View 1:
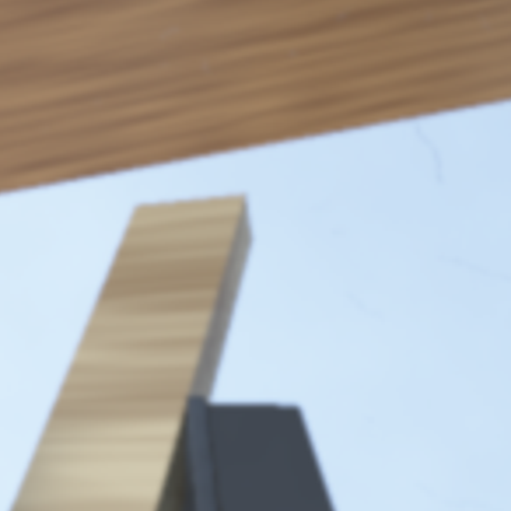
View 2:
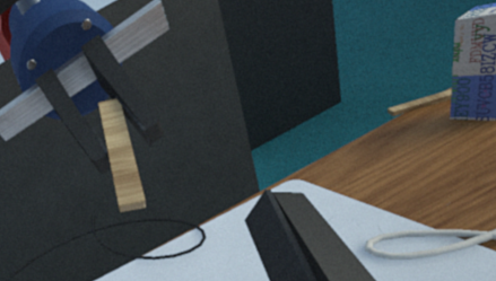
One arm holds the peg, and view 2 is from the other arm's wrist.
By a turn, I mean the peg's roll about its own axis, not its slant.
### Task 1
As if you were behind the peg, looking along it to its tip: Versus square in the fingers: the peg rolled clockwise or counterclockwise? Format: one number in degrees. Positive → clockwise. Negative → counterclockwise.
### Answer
-15

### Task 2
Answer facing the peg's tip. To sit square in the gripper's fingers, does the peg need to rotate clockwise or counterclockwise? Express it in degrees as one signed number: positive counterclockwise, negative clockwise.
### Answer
15

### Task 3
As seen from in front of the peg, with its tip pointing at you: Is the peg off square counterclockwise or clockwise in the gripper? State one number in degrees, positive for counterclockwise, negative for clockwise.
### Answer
-15
